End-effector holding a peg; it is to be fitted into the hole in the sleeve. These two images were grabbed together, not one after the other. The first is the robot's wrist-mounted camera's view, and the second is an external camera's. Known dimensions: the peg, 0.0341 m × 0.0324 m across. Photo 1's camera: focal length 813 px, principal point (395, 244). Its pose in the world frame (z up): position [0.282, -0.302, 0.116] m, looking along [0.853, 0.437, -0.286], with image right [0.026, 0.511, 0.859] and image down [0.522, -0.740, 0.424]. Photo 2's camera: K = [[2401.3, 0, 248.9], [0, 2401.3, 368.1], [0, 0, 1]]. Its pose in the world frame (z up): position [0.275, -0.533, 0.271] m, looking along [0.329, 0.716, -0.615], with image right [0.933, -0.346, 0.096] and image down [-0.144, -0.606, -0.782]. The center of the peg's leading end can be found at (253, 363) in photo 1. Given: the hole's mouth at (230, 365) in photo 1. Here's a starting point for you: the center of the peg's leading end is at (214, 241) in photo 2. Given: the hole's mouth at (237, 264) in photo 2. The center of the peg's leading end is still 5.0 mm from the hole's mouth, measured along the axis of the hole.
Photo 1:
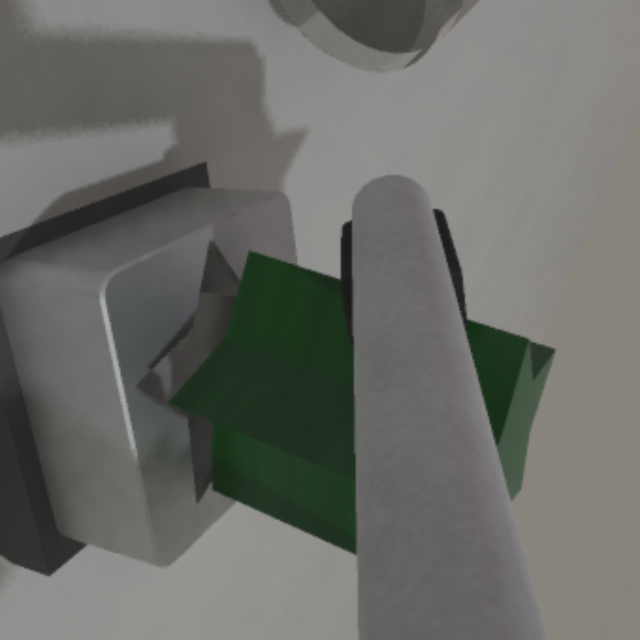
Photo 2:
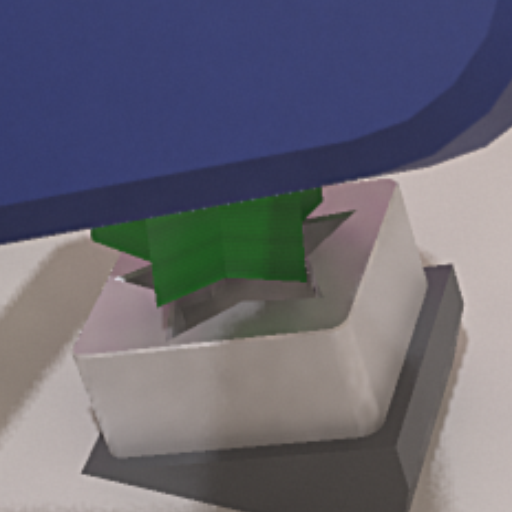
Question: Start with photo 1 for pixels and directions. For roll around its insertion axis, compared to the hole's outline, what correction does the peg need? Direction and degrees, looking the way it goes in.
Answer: Clockwise 6°
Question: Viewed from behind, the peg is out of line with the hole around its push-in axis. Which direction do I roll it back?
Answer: Clockwise
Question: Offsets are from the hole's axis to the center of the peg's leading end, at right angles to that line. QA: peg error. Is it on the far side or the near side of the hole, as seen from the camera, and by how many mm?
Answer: Near side, 2 mm
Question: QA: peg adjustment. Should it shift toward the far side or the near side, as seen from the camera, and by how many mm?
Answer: Far side, 2 mm
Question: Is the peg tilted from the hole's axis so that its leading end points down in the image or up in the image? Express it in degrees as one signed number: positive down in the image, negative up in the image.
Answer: -10
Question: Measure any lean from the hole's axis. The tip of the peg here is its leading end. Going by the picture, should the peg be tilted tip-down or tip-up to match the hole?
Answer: tip-down
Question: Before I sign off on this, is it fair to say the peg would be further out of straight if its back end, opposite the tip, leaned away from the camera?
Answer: Yes
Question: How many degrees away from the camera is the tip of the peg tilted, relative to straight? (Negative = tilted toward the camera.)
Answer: -6°
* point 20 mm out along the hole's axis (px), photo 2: (197, 145)
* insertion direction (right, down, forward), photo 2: [0.28, 0.81, 0.52]
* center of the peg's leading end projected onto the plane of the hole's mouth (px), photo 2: (224, 270)
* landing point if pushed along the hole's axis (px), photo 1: (224, 358)
